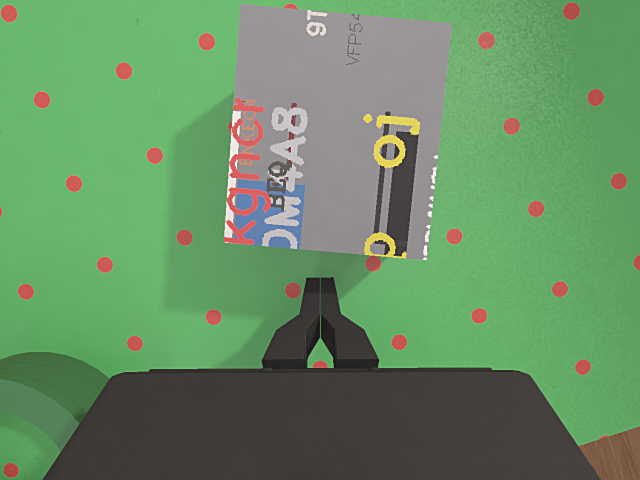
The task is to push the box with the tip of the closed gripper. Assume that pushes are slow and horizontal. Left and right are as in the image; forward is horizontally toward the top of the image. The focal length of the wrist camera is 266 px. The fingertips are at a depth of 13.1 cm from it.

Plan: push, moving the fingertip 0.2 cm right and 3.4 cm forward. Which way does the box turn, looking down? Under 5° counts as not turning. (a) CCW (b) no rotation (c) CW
b

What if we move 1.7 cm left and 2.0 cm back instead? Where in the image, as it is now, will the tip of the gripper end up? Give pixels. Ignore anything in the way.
(285, 329)

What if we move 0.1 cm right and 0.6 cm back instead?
(322, 301)

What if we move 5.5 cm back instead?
(320, 397)
